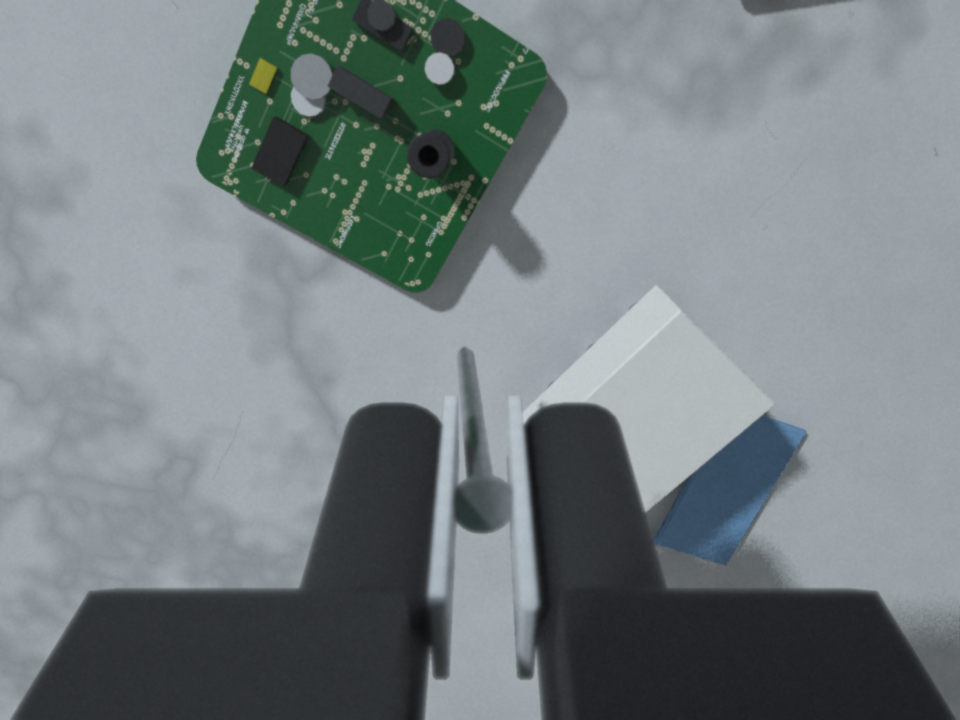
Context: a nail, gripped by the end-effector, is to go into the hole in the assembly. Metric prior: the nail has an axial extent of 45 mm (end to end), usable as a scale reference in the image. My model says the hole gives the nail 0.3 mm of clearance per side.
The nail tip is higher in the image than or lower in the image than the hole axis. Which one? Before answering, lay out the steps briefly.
Tip at (464, 347), hole at (428, 156)
Gap along the axis ≈ 9.7 mm
Pushed straight in, it lands at (465, 328)
Its miss has a component of 171.5 px toward the bottom of the picture
Scale that way ≈ 6.0 px/mm
Offset = 171.5 / 6.0 = 28.6 mm
Answer: Lower

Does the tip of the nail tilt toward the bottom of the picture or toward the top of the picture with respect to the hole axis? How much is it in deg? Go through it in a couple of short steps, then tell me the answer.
Tip at (464, 347)
30 mm back along its center line: (474, 435)
If it were straight, that would be at (457, 435)
The difference has a component of 0.2 px toward the bottom of the picture
At about 7.58 px/mm, that's 0.2 / 7.58 = 0.0 mm
Its rear end leans asin(0.0 / 30) = 0° that way
Answer: 0 deg

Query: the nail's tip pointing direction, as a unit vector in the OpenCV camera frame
[-0.07, -0.37, 0.93]

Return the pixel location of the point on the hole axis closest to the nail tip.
(423, 161)
